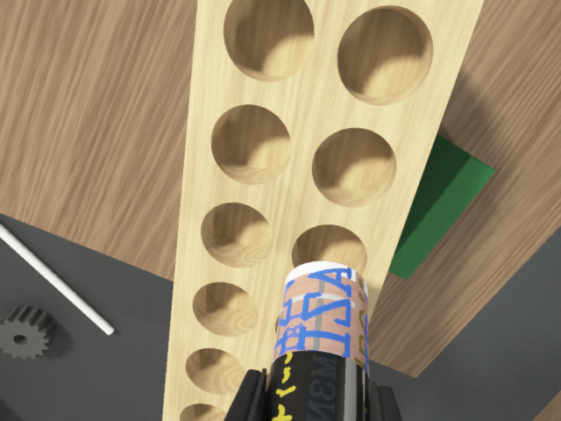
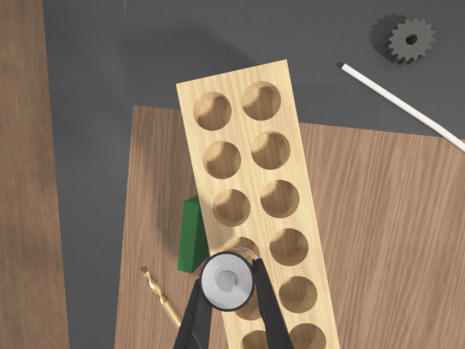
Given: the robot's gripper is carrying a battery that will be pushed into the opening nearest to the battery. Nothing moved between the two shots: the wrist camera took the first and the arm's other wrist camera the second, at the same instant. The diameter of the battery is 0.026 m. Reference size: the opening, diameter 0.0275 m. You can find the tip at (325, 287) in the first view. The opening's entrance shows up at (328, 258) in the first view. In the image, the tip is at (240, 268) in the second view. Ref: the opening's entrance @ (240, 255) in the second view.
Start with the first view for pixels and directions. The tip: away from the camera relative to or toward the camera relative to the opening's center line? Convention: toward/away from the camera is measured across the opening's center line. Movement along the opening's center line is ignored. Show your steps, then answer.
The first view: tip at (325, 287), opening at (328, 258)
The second view: tip at (240, 268), opening at (240, 255)
Let g be the gap along the axis, d the offset away from the first view's camera, and s the offset to the right in the first view
s ≈ -0.4 mm
In the first view it looks 9.4 mm out along the axis: 0.51 g + 0.86 d = 9.4
In the second view it looks 7.8 mm out along the axis: 0.35 g - 0.84 d + 0.41 s = 7.8
Solving: g = 20.2 mm, d = -1.1 mm
Answer: toward
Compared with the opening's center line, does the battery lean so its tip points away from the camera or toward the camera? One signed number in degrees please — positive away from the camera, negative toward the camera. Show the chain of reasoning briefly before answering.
Tip at (325, 287)
30 mm back along its center line: (318, 378)
If it were straight, that would be at (321, 356)
The difference has a component of 26.2 px away from the camera
At about 2.94 px/mm, that's 26.2 / 2.94 = 8.9 mm
Its rear end leans asin(8.9 / 30) = 17° that way, so its tip points toward the camera
Answer: -17
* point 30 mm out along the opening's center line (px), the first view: (325, 309)
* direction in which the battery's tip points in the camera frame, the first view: [0.15, -0.65, 0.74]
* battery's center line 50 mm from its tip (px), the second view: (226, 280)
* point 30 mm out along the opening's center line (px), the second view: (239, 273)
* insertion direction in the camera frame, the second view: [0.06, -0.05, 1.00]
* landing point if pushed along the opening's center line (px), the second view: (241, 256)
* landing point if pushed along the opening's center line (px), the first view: (328, 255)
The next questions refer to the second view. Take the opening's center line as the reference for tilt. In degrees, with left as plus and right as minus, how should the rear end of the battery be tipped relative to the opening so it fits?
-7°
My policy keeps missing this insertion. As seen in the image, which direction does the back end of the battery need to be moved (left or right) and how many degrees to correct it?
Right, 7 degrees
